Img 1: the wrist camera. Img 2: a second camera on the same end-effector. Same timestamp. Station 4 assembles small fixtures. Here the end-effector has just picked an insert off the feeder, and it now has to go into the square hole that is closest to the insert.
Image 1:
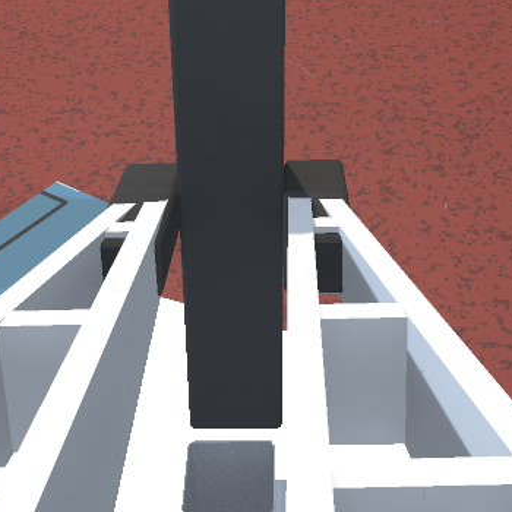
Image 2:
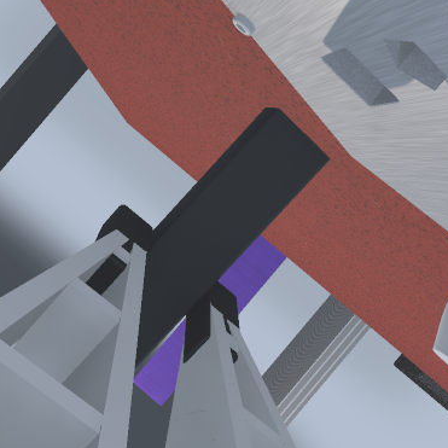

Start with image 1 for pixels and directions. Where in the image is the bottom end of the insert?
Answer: [237, 396]
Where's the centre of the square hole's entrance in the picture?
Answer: [229, 475]
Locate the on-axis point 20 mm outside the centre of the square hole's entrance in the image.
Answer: [224, 398]
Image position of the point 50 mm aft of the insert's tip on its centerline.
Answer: [232, 144]
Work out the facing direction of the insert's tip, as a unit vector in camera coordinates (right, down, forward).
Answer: [-0.01, 0.88, 0.47]
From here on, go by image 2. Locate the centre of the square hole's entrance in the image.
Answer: [358, 79]
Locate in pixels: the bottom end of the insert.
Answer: [296, 132]
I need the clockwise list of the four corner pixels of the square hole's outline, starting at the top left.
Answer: [319, 58], [345, 47], [399, 101], [369, 106]
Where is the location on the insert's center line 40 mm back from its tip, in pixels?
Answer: [173, 266]
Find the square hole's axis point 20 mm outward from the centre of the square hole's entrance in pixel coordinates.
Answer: [298, 150]
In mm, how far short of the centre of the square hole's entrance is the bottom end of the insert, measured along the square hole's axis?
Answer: 16.7 mm
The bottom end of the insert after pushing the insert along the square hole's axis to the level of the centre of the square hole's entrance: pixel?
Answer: [345, 74]
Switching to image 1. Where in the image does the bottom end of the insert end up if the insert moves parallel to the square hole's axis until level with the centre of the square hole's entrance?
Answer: [241, 460]
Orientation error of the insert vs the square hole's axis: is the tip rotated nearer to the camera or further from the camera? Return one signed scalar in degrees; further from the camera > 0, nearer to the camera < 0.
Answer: -5
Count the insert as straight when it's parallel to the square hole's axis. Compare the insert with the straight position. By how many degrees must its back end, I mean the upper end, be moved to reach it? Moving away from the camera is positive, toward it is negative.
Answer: -5°
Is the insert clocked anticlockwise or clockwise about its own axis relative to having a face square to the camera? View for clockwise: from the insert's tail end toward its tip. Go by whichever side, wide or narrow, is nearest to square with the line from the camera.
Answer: Clockwise
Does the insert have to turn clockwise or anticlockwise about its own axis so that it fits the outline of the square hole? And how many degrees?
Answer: 0°
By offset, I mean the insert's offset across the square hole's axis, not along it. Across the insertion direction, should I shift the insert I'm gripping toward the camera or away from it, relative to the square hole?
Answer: I should shift it toward the camera.
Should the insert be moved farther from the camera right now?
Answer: No
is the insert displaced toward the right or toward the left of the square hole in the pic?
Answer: toward the right
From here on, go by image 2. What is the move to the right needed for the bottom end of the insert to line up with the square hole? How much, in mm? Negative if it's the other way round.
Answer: 2.7
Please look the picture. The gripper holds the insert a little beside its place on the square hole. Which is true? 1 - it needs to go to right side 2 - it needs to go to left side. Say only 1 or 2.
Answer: 1
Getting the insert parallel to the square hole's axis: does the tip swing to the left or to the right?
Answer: Left
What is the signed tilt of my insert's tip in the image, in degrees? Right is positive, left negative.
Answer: 2°
